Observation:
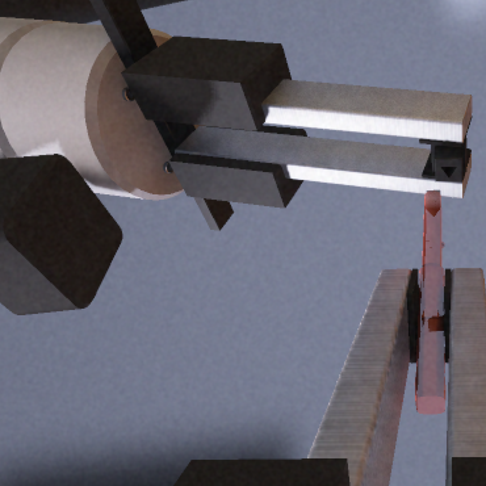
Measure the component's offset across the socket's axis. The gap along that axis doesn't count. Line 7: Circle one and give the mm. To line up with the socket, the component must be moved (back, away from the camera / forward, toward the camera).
Forward, toward the camera, 2.5 mm
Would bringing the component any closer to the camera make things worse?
No
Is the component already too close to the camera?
No
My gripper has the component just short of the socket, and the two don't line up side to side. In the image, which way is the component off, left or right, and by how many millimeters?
Left, 5.2 mm
